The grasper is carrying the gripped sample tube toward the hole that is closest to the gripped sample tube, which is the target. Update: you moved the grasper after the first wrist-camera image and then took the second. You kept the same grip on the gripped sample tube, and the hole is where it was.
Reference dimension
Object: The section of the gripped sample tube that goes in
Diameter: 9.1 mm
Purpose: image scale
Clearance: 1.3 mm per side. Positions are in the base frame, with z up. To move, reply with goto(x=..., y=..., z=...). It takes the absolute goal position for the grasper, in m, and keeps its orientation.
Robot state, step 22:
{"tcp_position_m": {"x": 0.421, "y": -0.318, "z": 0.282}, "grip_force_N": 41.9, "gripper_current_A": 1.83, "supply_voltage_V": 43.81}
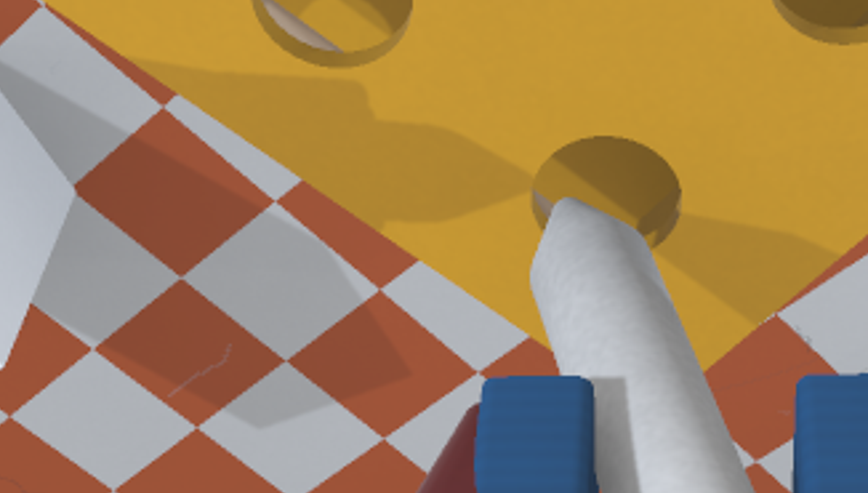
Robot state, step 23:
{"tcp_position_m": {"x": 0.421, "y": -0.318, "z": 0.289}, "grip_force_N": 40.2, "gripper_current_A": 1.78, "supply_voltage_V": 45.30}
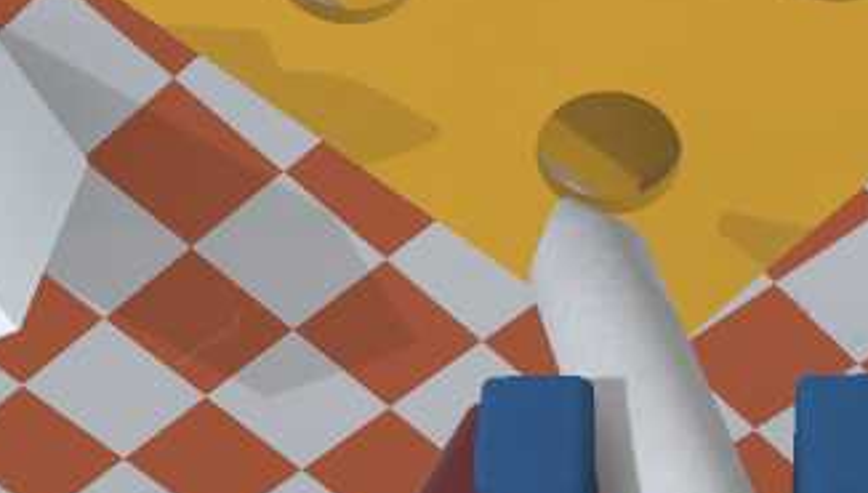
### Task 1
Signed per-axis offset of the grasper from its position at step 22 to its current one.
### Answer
{"x": 0.000, "y": 0.000, "z": 0.007}

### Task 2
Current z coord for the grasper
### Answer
0.289

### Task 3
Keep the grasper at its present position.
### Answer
goto(x=0.421, y=-0.318, z=0.289)
